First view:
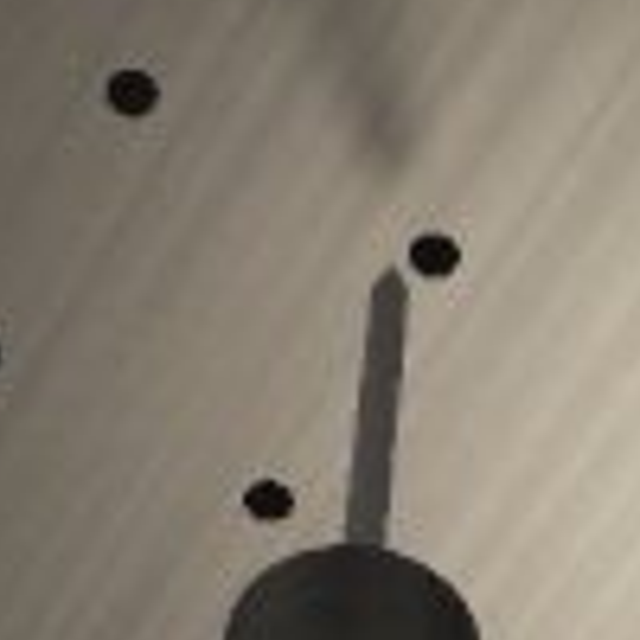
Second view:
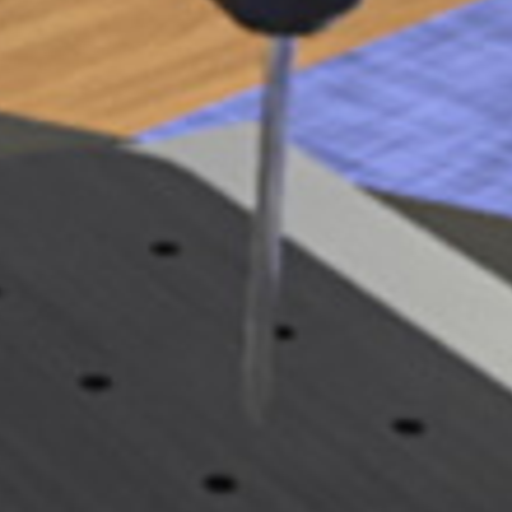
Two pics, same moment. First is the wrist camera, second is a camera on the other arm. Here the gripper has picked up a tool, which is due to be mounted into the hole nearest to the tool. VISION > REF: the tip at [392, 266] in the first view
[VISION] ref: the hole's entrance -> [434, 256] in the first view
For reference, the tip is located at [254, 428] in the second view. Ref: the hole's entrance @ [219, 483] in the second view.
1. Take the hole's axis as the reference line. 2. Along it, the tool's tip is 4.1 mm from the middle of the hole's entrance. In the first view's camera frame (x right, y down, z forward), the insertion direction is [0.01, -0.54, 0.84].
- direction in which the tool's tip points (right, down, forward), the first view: [0.01, -0.54, 0.84]
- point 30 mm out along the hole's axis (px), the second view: [242, 95]
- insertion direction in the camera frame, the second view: [-0.08, 0.88, 0.48]
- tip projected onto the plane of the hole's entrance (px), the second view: [251, 478]
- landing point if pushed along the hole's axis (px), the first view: [396, 226]

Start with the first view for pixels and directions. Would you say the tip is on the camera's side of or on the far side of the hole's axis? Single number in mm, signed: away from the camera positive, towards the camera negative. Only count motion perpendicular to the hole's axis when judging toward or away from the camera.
-1.4

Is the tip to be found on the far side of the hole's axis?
no

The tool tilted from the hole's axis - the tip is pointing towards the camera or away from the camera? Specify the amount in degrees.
0°

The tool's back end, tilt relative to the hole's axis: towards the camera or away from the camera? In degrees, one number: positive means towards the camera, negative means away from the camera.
0
